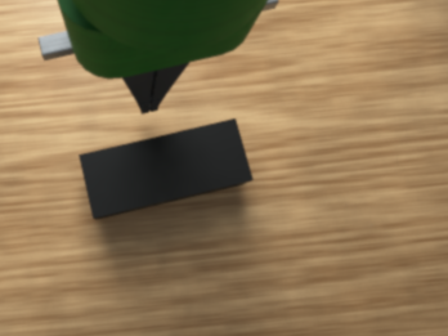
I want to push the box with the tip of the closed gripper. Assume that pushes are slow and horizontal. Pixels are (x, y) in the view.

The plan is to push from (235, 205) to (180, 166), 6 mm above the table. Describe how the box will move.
It slides, and turns counterclockwise by about 20° (seen from above).
